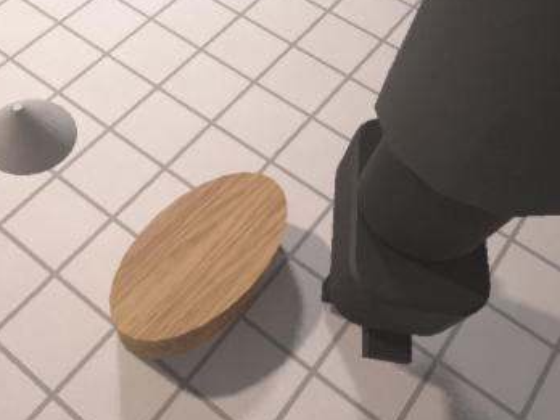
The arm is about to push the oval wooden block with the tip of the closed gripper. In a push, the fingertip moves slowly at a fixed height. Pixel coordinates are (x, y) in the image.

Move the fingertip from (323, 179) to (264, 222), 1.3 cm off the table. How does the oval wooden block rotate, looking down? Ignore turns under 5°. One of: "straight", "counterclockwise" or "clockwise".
straight
